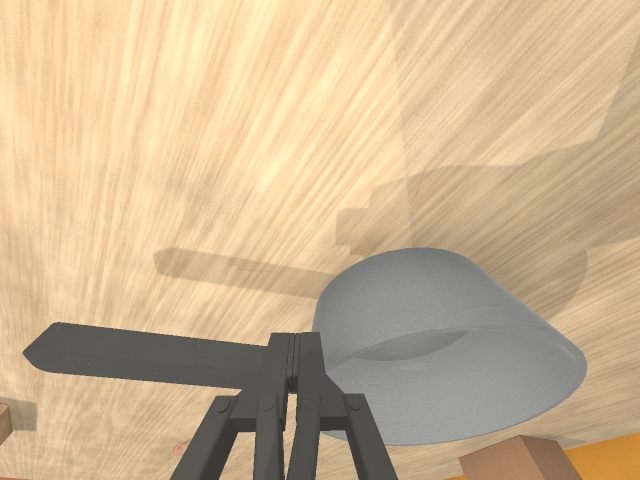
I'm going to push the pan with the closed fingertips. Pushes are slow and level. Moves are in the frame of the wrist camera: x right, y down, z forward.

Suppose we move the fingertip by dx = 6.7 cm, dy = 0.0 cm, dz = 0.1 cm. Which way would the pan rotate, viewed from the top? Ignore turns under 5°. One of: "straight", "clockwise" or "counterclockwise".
clockwise
